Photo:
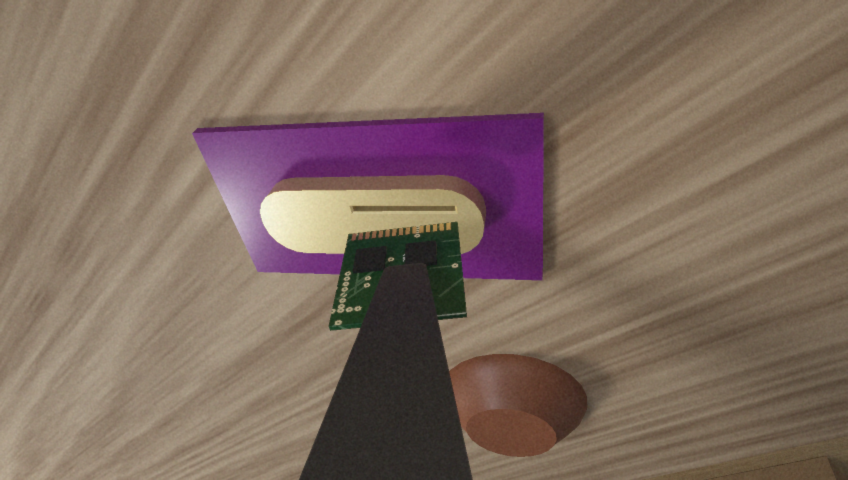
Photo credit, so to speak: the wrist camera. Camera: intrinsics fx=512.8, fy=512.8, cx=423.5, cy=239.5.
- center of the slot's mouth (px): (402, 209)
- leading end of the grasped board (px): (402, 229)
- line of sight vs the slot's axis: 40 deg
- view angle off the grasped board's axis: 34 deg
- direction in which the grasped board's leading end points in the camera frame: [0.00, -0.57, 0.82]
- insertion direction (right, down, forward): [0.19, -0.64, 0.74]
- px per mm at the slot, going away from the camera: 2.5
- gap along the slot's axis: 9.8 mm
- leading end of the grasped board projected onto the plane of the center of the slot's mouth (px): (409, 209)
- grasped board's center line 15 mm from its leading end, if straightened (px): (391, 263)
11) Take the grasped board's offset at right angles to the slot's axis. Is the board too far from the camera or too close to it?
Too close to the camera, by 1.1 mm.
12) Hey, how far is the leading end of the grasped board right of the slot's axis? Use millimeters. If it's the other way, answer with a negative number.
2.1
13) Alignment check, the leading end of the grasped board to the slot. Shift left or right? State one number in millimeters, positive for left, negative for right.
2.1
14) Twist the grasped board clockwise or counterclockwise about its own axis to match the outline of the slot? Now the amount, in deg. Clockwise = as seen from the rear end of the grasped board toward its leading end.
0 deg
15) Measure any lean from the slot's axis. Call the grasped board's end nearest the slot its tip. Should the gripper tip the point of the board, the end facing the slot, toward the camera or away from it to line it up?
Toward the camera
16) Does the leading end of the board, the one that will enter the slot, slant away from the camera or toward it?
away
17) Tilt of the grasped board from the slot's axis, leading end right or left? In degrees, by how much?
left, 8 deg
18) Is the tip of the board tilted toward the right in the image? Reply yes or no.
no
